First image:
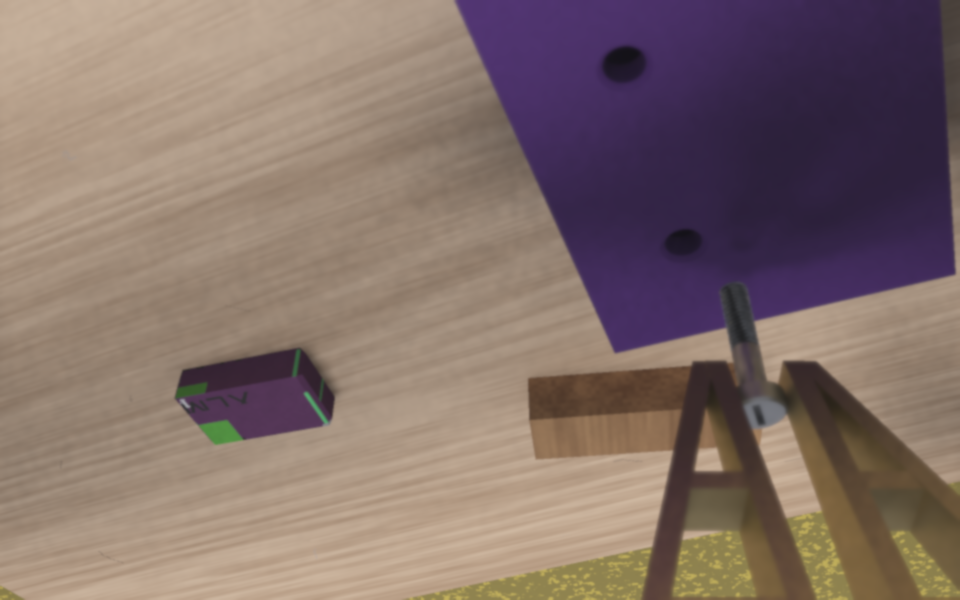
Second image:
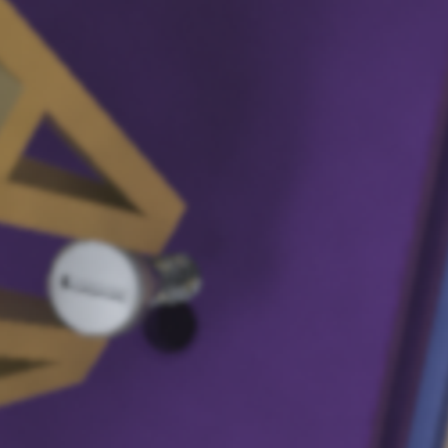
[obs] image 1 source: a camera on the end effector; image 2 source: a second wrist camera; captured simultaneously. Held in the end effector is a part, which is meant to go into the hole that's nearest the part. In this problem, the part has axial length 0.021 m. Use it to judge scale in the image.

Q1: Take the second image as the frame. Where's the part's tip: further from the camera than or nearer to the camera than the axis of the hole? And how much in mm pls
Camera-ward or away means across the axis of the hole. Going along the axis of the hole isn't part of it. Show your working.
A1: The second image: tip at (180, 276), hole at (165, 324)
The first image: tip at (733, 289), hole at (684, 246)
Let g be the gap along the axis, d the offset away from the second image's camera, and s the offset downward in the second image
s ≈ -4.1 mm
In the second image it looks -1.8 mm out along the axis: 0.36 g + 0.93 d + 0.03 s = -1.8
In the first image it looks 7.5 mm out along the axis: 0.72 g - 0.64 d + 0.27 s = 7.5
Solving: g = 7.7 mm, d = -4.8 mm
=> 4.8 mm nearer
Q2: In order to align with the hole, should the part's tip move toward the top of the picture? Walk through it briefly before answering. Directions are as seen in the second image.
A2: Tip at (180, 276), hole at (165, 324)
Gap along the axis ≈ 7.7 mm
Pushed straight in, it lands at (210, 275)
Its miss has a component of 45.5 px toward the top of the picture
Scale that way ≈ 10.99 px/mm
Offset = 45.5 / 10.99 = 4.1 mm
=> No
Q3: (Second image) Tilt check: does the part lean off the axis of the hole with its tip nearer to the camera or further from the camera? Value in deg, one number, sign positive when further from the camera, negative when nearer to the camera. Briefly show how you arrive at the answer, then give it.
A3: If it were straight, the part would be seen about 21° from end-on
It's seen about 18° from end-on
Its back end leans 21 - 18 = 3° nearer to the camera, so its tip points further from the camera
=> +3
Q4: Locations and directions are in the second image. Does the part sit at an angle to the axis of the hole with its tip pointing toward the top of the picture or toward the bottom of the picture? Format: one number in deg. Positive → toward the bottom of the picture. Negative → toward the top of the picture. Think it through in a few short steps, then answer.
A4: Tip at (180, 276)
20 mm back along its center line: (99, 287)
If it were straight, that would be at (87, 280)
The difference has a component of 7.3 px toward the bottom of the picture
At about 13.21 px/mm, that's 7.3 / 13.21 = 0.6 mm
Its back end leans asin(0.6 / 20) = 2° that way, so its tip points toward the top of the picture
=> -2
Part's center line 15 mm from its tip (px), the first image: (750, 375)
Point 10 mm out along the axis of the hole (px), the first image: (693, 295)
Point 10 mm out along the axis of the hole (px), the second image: (124, 329)
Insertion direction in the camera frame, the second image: [0.23, -0.15, 0.96]
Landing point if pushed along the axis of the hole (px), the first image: (724, 251)
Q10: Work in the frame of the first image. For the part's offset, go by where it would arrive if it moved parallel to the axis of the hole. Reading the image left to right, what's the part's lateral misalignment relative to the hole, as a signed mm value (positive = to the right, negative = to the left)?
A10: +5.6 mm
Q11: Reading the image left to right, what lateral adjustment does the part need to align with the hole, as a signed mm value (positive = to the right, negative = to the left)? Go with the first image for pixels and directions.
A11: -5.6 mm
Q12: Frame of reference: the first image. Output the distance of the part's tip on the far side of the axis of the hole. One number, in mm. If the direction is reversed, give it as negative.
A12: +3.0
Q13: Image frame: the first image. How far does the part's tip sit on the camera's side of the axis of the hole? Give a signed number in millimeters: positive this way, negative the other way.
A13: -3.0
